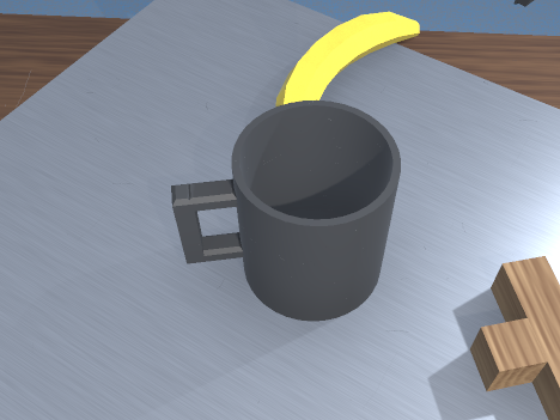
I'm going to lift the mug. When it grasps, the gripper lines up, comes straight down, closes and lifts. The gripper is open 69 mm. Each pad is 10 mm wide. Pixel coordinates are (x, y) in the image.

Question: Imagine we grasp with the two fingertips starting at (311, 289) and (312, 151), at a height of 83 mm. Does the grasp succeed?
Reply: No
